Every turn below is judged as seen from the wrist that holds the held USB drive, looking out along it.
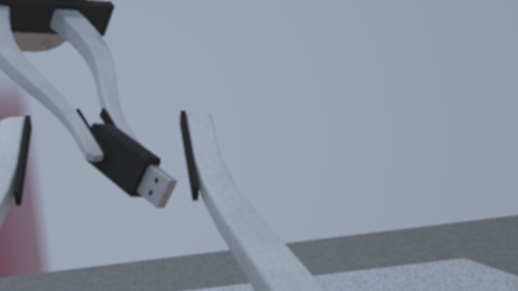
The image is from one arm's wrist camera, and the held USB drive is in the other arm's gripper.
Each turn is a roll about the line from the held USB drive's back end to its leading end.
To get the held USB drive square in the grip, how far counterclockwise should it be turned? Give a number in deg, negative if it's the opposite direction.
-14
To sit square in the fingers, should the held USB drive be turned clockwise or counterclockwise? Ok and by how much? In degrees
Clockwise, 14°
